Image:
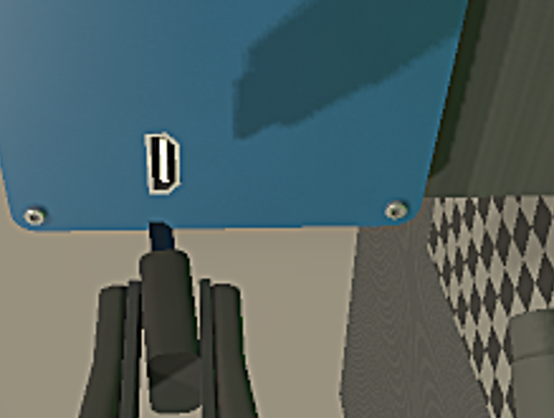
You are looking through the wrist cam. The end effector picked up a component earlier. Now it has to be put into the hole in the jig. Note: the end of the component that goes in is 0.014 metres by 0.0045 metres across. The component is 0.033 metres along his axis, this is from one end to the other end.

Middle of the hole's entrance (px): (163, 164)
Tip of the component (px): (161, 246)
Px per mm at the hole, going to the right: 4.7
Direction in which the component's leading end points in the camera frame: [-0.09, -0.72, 0.69]
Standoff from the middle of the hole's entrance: 24 mm
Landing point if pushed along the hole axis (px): (163, 164)

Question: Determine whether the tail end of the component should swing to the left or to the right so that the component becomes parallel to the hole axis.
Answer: Left

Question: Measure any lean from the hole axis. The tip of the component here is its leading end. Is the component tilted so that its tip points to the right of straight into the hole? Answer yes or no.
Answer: no

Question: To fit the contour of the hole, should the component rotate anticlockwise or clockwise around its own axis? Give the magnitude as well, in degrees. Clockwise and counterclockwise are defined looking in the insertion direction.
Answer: 0°

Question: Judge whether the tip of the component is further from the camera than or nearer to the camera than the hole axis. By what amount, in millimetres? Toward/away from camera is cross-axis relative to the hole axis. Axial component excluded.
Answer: 0 mm

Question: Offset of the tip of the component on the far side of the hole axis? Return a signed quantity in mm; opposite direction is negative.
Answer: 0
